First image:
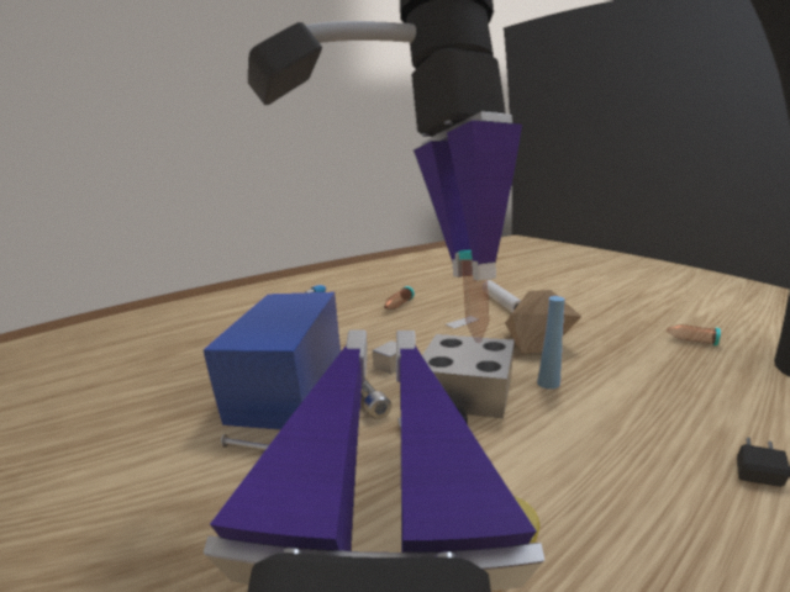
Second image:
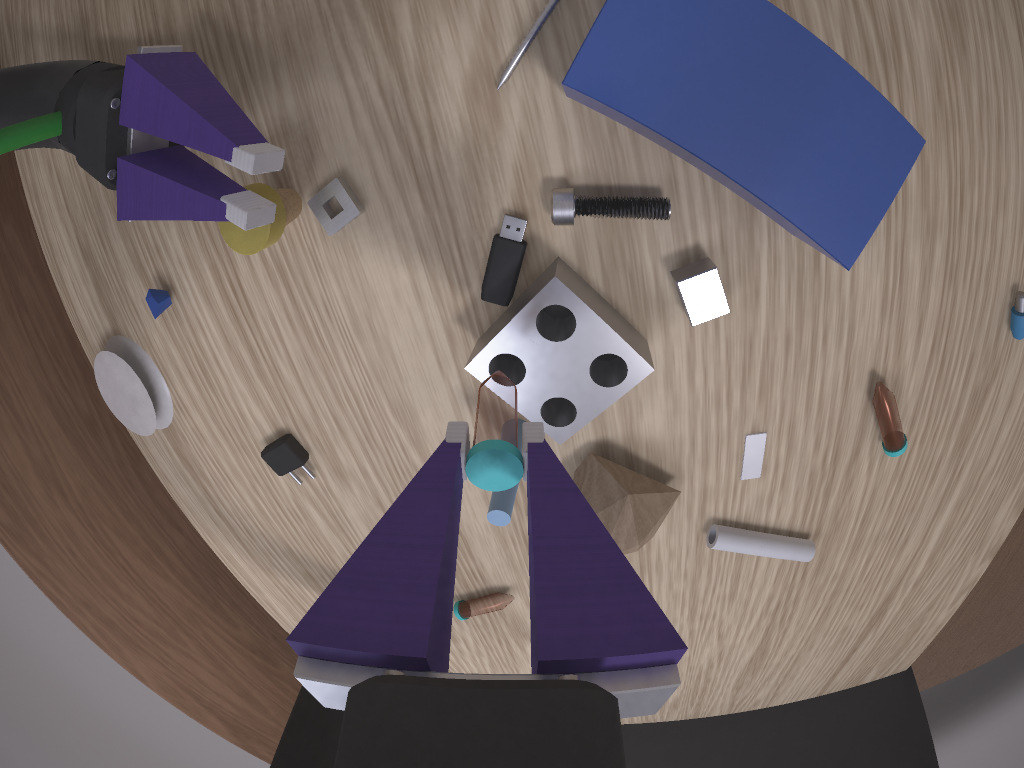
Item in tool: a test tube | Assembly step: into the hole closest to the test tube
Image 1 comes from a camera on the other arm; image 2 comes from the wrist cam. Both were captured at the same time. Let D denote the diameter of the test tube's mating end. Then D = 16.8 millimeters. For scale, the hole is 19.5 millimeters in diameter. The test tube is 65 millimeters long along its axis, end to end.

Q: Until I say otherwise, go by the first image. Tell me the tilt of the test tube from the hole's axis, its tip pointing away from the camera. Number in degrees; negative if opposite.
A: -7
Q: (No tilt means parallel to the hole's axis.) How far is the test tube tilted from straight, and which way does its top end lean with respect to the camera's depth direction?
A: 7 degrees, top end away from the camera
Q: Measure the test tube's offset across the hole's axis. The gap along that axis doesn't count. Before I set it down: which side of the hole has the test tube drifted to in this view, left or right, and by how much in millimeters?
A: Left, 8.1 millimeters
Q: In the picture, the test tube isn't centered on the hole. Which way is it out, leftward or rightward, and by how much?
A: Leftward, 8.1 mm
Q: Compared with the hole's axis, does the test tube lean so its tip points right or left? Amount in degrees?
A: 4 degrees right
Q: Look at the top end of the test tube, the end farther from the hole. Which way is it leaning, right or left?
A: Left
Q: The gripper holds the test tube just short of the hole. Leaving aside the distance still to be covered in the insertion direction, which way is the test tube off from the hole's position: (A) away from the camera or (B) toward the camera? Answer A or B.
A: B
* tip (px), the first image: (478, 342)
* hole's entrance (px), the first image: (488, 366)
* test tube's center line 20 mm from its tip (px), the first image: (477, 314)
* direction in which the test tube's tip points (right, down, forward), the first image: [0.09, 0.98, 0.16]
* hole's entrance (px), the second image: (507, 370)
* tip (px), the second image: (498, 374)
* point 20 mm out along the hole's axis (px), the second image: (500, 390)
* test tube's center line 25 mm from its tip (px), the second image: (497, 405)
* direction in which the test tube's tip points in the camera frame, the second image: [0.00, -0.53, 0.85]
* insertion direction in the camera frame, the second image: [0.14, -0.52, 0.84]
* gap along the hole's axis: 21.8 mm
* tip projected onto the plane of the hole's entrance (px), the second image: (505, 352)
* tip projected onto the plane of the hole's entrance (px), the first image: (477, 369)
